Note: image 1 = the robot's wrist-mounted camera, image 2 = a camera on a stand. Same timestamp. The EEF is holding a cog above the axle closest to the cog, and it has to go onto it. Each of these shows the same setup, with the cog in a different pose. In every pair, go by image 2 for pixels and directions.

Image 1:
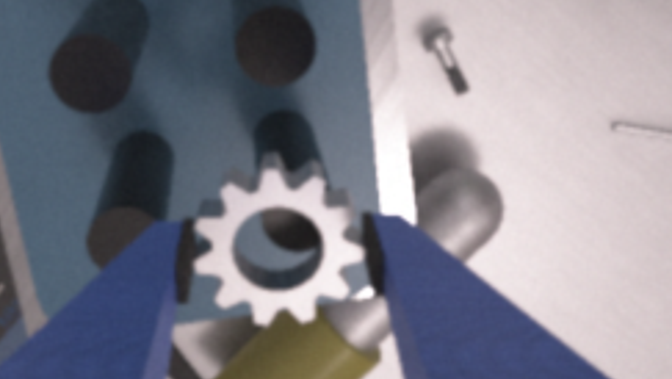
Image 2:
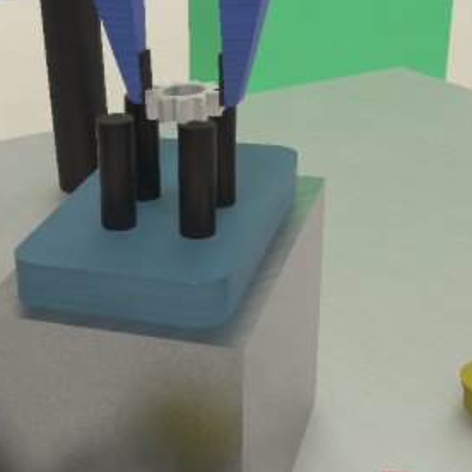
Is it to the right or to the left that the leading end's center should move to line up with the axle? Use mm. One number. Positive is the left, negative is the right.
-4.0
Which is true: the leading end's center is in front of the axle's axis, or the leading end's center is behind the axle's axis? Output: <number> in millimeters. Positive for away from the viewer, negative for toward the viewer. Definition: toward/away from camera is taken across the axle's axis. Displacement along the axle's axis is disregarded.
1.2
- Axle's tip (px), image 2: (196, 123)
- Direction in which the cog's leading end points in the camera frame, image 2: [0.10, 0.92, 0.39]

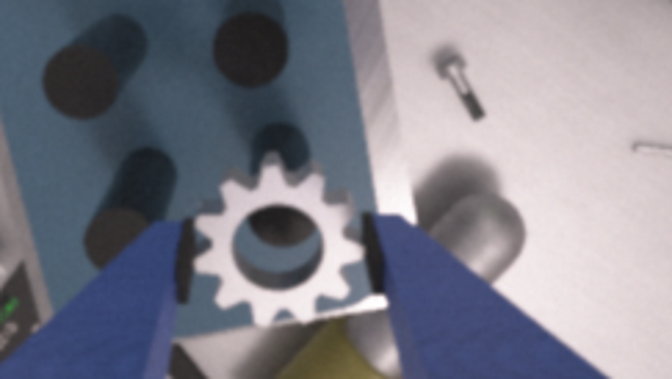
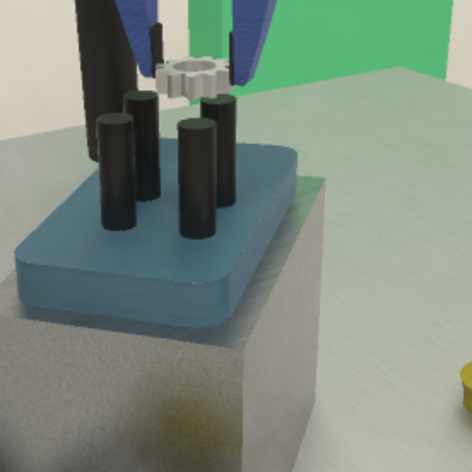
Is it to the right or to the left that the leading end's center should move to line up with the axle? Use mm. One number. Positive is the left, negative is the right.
-0.5
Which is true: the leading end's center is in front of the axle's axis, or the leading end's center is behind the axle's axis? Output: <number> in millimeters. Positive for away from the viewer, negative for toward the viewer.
1.6
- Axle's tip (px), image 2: (196, 123)
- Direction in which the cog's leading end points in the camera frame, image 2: [0.07, 0.91, 0.42]

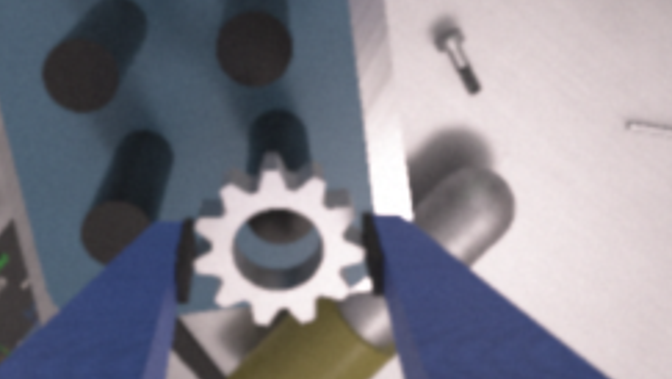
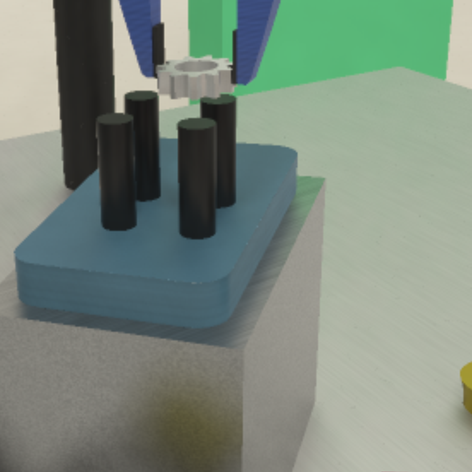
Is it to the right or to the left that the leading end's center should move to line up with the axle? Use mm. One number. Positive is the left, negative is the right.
0.1
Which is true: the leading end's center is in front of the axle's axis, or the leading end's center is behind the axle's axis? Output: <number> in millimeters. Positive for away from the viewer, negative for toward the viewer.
2.1
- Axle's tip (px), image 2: (196, 123)
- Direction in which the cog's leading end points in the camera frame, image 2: [0.08, 0.90, 0.42]

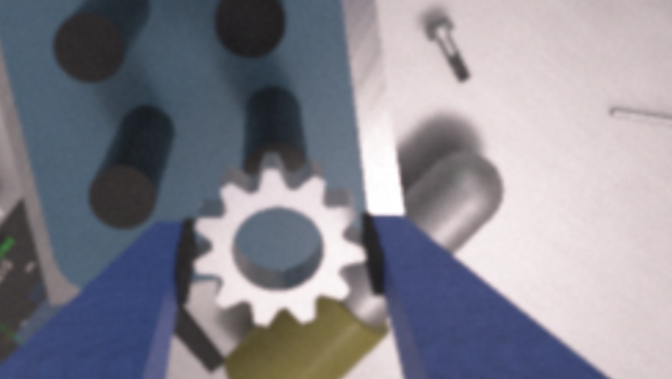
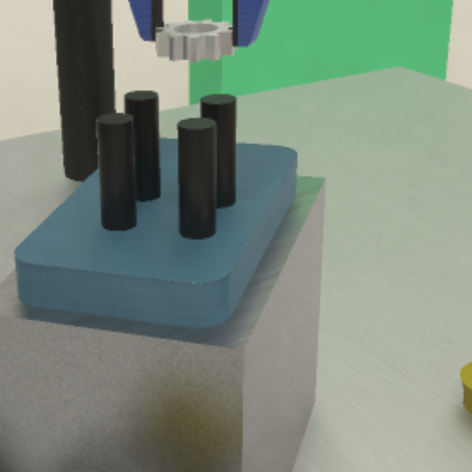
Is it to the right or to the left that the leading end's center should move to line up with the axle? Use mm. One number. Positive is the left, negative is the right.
0.0
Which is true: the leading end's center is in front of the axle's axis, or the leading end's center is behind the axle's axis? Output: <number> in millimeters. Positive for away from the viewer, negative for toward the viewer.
0.0
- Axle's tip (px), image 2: (196, 123)
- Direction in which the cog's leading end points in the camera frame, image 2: [0.07, 0.91, 0.42]

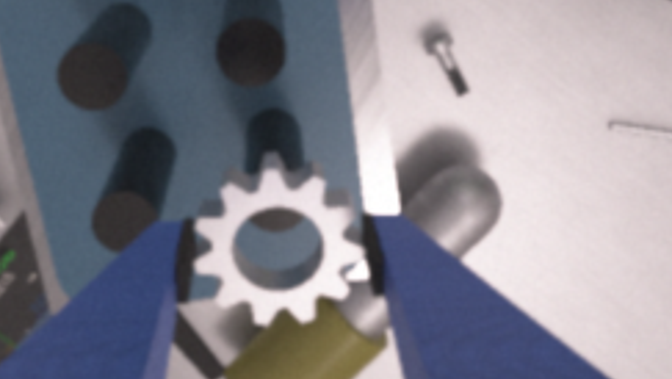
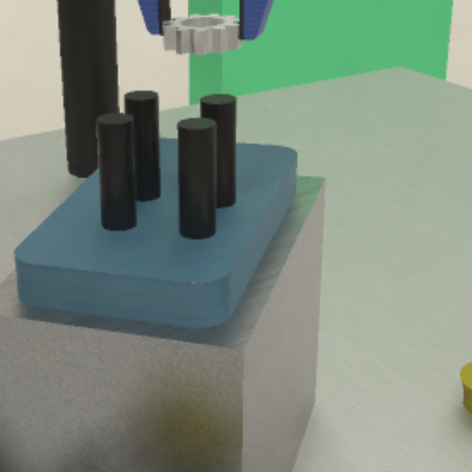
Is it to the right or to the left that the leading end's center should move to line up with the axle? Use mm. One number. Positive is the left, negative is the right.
2.3
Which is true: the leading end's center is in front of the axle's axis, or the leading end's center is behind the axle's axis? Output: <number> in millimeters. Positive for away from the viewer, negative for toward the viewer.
5.4
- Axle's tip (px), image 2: (196, 123)
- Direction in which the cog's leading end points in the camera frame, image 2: [0.07, 0.91, 0.42]
